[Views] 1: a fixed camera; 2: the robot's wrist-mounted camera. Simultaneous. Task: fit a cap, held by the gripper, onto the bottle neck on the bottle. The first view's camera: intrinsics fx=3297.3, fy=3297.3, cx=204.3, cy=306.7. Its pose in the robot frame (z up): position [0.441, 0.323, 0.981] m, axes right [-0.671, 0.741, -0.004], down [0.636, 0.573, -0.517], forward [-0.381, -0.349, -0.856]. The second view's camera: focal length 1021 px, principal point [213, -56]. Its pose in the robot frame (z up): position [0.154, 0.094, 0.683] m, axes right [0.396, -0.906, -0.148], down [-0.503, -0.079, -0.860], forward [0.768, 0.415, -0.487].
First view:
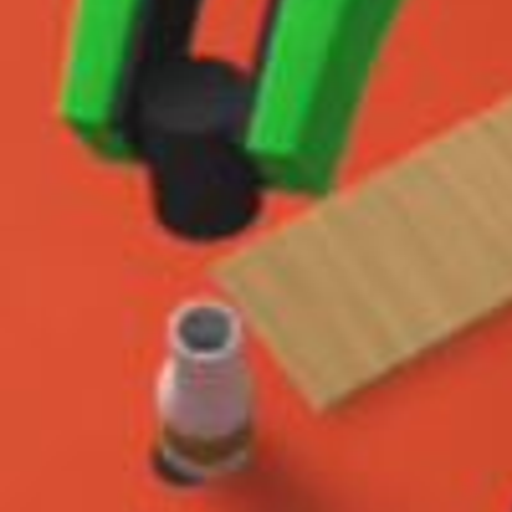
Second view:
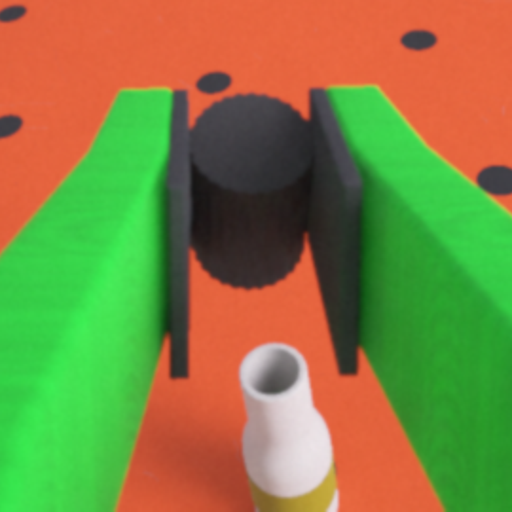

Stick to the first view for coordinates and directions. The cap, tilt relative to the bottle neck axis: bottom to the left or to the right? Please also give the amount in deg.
Right, 4.5°

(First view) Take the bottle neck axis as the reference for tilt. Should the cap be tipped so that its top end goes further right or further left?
right

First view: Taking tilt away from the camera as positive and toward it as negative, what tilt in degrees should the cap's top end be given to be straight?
-13.2°

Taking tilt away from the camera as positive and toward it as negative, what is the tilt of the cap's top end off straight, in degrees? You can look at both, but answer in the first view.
+13.2°

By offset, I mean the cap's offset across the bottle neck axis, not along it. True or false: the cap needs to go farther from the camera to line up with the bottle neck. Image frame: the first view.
False

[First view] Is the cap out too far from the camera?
Yes

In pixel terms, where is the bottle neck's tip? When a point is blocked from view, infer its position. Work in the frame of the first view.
[205, 329]

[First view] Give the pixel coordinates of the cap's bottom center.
[208, 204]

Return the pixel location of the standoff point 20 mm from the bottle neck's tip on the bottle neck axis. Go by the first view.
[204, 260]

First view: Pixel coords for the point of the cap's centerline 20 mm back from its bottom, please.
[196, 103]

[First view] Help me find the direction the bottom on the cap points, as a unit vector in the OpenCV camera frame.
[0.08, 0.70, 0.71]

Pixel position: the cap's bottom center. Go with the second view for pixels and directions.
[247, 238]

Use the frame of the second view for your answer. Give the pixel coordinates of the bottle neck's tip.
[272, 370]

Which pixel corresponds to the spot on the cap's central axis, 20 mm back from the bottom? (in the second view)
[251, 150]

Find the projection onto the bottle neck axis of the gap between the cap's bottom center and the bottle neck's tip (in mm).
31.9 mm

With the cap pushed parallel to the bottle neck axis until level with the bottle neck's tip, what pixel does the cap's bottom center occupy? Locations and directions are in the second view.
[274, 383]

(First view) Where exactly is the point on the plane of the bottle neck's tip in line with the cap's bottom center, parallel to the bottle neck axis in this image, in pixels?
[208, 316]

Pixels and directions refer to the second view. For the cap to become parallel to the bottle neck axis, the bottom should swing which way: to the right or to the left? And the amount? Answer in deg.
Right, 7.3°
